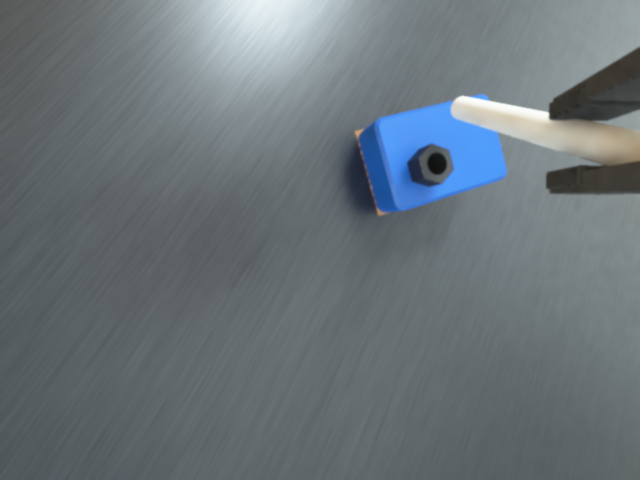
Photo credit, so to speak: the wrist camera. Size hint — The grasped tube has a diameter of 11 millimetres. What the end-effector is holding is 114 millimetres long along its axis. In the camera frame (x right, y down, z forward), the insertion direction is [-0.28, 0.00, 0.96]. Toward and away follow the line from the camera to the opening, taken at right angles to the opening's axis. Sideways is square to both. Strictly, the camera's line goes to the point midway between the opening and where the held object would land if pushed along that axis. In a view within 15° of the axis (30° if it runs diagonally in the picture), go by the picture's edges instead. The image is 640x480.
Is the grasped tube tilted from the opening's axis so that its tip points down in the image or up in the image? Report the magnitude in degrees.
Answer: 21° up
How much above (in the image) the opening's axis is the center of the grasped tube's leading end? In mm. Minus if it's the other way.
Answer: 21.7
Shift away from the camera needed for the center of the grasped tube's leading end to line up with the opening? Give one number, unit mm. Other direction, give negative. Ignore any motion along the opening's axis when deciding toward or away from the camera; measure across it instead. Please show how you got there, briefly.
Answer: Tip at (460, 108), opening at (437, 163)
Gap along the axis ≈ 11.1 mm
Pushed straight in, it lands at (448, 114)
Its miss has a component of 27.4 px farther from the camera
Scale that way ≈ 1.62 px/mm
Offset = 27.4 / 1.62 = 16.9 mm
Answer: -16.9
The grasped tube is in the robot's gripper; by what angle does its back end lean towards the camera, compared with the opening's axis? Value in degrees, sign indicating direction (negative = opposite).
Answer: 16
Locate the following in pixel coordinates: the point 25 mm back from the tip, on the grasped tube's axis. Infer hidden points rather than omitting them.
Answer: (488, 114)
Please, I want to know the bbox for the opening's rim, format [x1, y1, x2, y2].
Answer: [427, 152, 447, 175]
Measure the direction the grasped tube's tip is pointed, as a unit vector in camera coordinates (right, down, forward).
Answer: [-0.16, -0.43, 0.89]
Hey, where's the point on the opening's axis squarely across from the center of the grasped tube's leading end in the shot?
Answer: (449, 159)
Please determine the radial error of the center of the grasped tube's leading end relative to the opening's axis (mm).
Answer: 27.5
